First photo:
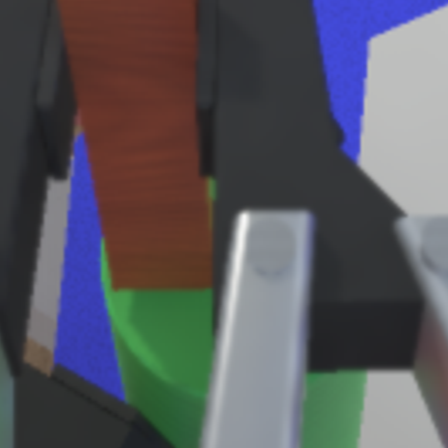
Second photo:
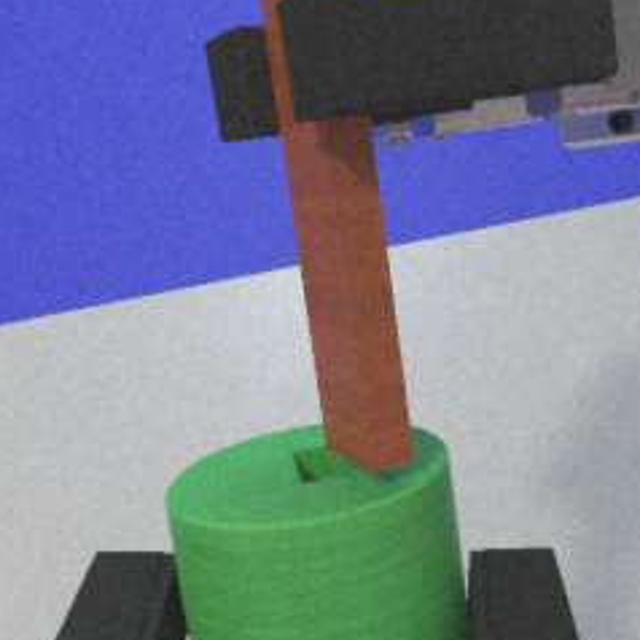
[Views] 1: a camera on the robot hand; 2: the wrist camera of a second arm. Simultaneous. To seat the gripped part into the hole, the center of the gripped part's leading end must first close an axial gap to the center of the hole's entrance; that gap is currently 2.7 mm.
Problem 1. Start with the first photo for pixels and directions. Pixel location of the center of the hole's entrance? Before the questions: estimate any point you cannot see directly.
[237, 252]
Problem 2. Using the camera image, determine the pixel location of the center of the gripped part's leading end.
[164, 266]
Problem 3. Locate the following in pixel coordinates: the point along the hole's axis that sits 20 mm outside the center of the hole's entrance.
[234, 177]
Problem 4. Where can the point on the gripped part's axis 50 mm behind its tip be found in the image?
[137, 48]
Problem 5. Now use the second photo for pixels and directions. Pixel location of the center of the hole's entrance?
[319, 462]
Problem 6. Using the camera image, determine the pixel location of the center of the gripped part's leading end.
[369, 454]
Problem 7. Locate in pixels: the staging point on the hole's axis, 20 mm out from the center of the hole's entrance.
[299, 324]
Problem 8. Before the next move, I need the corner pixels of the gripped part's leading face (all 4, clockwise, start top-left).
[326, 448], [364, 437], [415, 459], [373, 473]
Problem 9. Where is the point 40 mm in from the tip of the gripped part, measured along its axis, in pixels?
[326, 150]
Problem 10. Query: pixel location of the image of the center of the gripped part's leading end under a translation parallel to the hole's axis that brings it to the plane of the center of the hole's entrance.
[371, 473]
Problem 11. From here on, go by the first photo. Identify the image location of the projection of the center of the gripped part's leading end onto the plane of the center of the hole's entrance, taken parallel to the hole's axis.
[165, 276]
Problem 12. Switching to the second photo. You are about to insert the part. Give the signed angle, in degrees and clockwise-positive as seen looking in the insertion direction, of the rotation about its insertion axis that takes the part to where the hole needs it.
+17°
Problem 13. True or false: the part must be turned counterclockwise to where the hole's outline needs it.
False
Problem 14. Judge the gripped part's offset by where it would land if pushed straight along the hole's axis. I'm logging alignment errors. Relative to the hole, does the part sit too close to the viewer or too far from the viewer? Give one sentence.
It sits too close to the viewer.
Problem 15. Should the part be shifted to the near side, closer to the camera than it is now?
No
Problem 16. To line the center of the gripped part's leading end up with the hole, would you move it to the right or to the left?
Left
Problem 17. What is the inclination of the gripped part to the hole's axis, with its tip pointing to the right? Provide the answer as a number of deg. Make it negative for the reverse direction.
0
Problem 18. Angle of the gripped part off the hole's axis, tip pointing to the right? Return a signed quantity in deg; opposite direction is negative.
0
